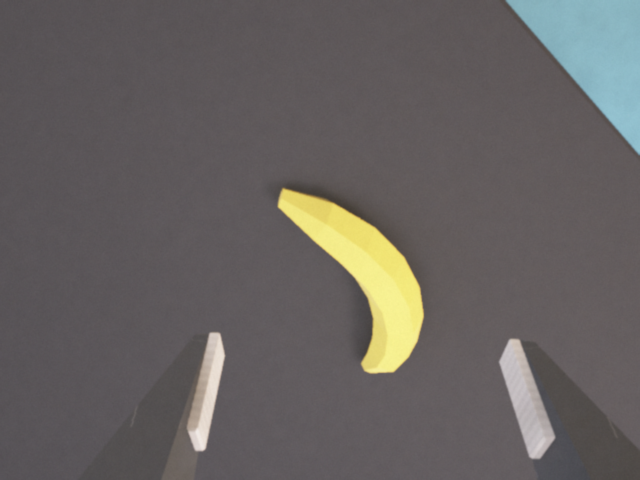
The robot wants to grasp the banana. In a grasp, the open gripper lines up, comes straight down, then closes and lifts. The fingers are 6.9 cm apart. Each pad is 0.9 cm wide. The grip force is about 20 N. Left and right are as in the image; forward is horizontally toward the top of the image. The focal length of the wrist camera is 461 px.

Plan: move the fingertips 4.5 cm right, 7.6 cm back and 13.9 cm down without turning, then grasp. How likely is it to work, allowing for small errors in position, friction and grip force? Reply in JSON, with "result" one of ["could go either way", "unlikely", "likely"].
{"result": "unlikely"}
